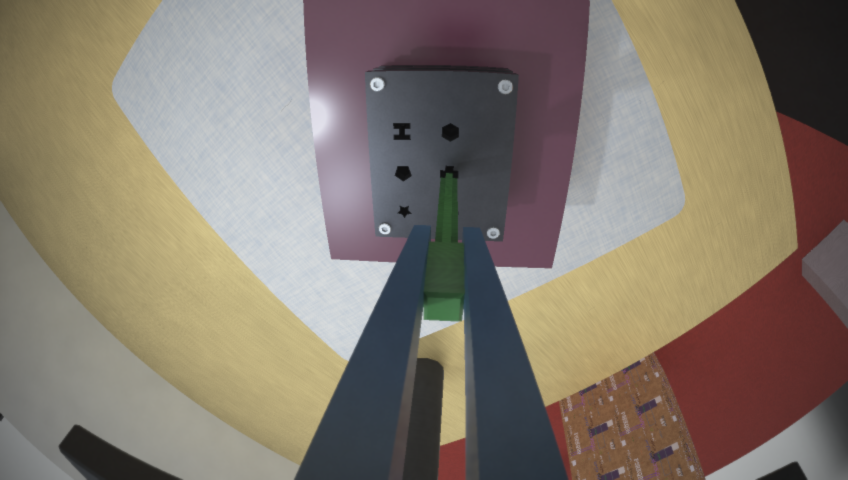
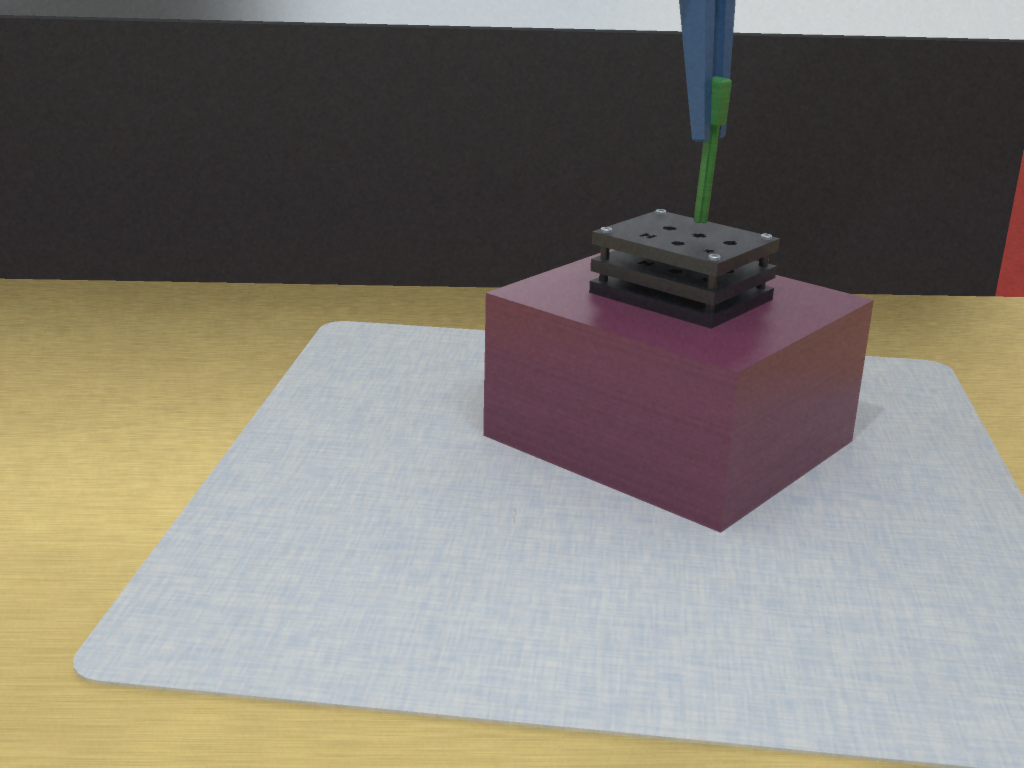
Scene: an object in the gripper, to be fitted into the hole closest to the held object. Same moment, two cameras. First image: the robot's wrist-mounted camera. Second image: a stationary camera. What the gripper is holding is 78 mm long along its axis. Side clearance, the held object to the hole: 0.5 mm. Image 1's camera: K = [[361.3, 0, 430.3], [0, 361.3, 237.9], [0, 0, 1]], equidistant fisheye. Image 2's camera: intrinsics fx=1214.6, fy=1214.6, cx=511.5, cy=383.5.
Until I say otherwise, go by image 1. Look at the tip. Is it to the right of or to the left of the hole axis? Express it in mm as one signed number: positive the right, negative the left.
0.0

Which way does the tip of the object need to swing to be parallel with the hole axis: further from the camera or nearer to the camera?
Further

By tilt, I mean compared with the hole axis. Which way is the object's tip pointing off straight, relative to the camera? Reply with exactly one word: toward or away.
toward

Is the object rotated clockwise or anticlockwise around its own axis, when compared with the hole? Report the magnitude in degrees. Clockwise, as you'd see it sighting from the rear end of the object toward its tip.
Clockwise, 1 deg

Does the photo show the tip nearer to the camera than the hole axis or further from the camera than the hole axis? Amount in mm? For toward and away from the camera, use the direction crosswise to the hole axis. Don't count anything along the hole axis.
Nearer, 0.2 mm

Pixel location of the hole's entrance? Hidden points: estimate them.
(449, 174)

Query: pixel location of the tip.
(448, 180)

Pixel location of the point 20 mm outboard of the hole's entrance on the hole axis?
(448, 192)

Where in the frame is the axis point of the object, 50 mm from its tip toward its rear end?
(446, 246)

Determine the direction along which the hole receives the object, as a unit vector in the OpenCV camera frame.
[0.07, -0.52, 0.85]

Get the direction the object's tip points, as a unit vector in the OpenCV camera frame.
[0.06, -0.55, 0.83]

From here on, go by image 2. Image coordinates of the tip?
(700, 221)

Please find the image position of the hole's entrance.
(699, 235)

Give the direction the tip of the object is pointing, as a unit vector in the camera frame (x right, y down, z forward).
[-0.06, 0.91, 0.41]

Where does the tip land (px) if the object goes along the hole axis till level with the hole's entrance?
(699, 235)

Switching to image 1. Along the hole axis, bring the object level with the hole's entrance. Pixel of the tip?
(449, 174)
